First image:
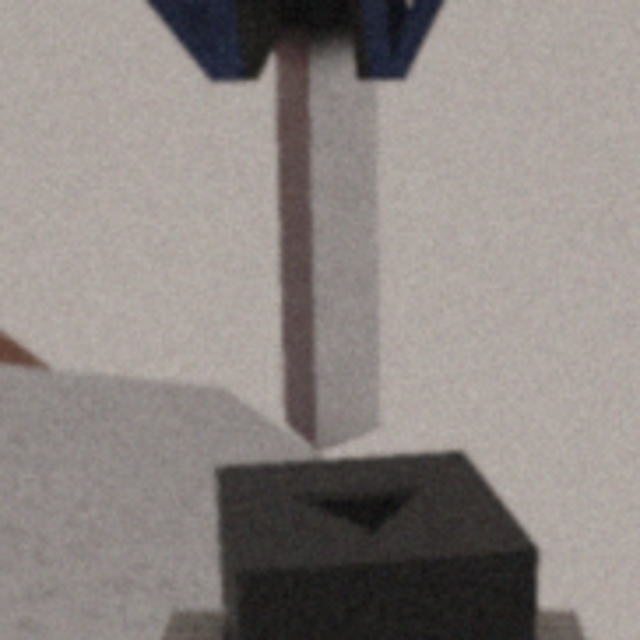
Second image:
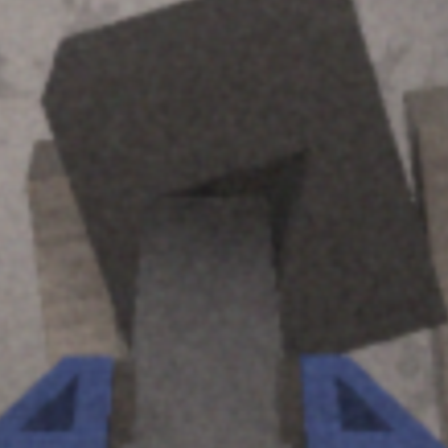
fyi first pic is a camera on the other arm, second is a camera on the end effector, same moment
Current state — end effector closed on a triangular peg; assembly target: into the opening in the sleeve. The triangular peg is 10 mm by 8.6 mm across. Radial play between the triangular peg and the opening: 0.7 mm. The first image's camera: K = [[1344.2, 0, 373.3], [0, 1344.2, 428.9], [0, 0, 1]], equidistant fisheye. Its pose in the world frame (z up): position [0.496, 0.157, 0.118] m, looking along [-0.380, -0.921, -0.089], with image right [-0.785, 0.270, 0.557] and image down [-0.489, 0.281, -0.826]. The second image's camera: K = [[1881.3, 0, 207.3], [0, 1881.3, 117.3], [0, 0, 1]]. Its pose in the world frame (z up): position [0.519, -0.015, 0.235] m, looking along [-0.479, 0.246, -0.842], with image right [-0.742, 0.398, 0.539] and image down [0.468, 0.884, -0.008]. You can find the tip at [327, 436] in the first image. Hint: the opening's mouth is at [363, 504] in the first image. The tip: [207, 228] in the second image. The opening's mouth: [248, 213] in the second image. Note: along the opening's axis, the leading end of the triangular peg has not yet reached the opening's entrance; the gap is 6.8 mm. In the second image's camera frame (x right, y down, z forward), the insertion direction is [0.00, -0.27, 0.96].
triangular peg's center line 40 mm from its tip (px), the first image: [320, 31]
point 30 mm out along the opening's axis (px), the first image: [358, 206]
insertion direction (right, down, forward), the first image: [0.01, 0.96, 0.30]
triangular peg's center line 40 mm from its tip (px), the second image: [206, 435]
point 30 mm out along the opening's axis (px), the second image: [257, 346]
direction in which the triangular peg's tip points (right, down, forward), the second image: [0.00, -0.27, 0.96]
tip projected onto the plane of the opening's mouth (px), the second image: [207, 203]
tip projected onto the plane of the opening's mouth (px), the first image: [329, 499]
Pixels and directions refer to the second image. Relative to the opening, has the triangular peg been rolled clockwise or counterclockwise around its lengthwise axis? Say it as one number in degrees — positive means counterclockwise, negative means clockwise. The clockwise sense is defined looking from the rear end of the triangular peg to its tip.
-18
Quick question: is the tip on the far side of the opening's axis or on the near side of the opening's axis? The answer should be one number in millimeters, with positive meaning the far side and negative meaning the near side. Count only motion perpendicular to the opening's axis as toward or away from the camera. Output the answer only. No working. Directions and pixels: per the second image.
-1.0
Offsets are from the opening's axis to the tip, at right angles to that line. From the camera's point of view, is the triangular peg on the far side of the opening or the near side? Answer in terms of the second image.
The near side
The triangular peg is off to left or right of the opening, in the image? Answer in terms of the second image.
Left
